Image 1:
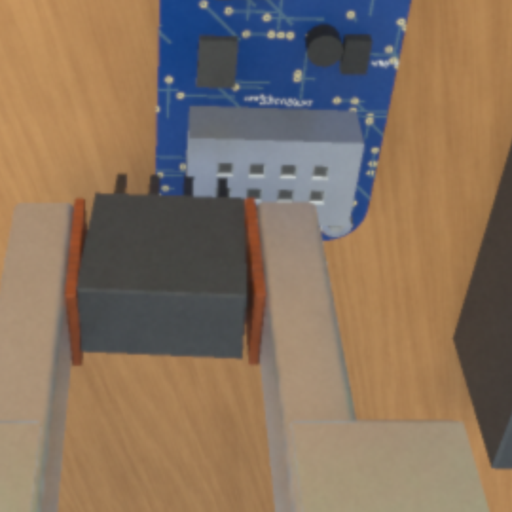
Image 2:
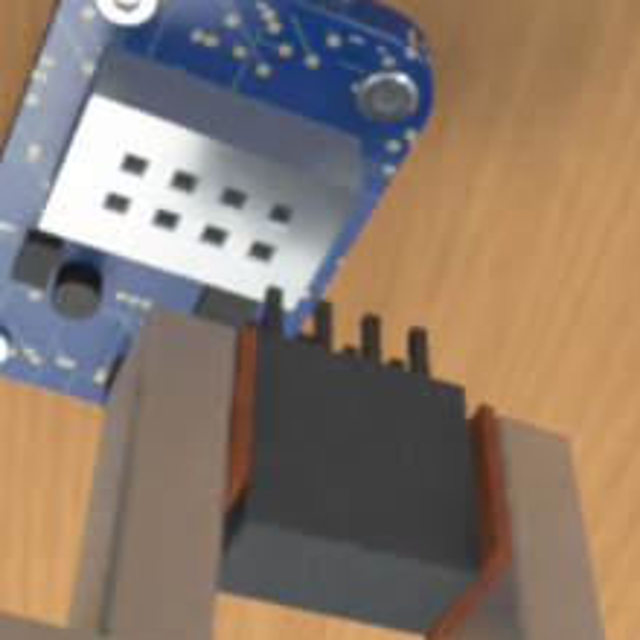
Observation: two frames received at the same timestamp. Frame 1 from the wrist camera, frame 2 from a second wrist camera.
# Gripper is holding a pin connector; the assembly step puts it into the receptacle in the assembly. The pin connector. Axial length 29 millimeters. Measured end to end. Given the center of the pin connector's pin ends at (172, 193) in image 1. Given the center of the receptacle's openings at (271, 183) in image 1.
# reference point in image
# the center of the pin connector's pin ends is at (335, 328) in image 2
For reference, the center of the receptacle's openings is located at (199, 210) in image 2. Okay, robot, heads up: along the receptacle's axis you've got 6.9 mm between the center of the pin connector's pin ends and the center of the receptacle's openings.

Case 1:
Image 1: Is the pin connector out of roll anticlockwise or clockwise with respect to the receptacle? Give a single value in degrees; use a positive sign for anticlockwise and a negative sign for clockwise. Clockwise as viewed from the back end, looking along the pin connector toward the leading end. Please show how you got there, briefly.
Across its leading end, its midline runs from (117, 191) to (226, 194)
Matched to the receptacle, that would run from (117, 190) to (226, 196)
So it's rolled about 2° anticlockwise
=> 2

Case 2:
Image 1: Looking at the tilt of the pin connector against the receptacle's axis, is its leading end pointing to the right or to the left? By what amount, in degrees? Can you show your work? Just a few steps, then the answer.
Leading end at (172, 193)
20 mm back along its center line: (164, 278)
If it were straight, that would be at (169, 285)
The difference has a component of 4.4 px to the left
At about 7.33 px/mm, that's 4.4 / 7.33 = 0.6 mm
Its back end leans asin(0.6 / 20) = 2° that way, so its leading end points to the right
=> Right, 2 degrees

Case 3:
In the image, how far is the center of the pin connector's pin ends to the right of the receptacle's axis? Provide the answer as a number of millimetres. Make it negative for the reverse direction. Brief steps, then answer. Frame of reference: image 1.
Leading end at (172, 193), receptacle at (271, 183)
Gap along the axis ≈ 6.9 mm
Pushed straight in, it lands at (172, 165)
Its miss has a component of 97.9 px to the left
Scale that way ≈ 6.25 px/mm
Offset = 97.9 / 6.25 = 15.7 mm
=> -15.7

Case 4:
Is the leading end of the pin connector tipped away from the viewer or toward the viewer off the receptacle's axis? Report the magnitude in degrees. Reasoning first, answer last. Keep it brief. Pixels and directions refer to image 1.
If it were straight, the pin connector would be seen about 39° from end-on
It's seen about 36° from end-on
Its back end leans 39 - 36 = 3° toward the viewer, so its leading end points away from the viewer
=> Away, 3 degrees

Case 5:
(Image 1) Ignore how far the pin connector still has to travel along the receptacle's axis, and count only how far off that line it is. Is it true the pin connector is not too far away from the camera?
Yes

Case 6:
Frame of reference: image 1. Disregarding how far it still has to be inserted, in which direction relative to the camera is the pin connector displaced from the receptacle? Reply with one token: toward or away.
toward

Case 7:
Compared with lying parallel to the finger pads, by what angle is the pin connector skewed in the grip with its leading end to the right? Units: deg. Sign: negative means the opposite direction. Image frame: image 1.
3
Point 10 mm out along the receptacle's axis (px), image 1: (276, 224)
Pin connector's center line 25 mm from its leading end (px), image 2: (339, 542)
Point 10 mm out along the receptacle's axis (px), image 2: (192, 278)
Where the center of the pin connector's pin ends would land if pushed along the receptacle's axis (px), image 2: (335, 281)
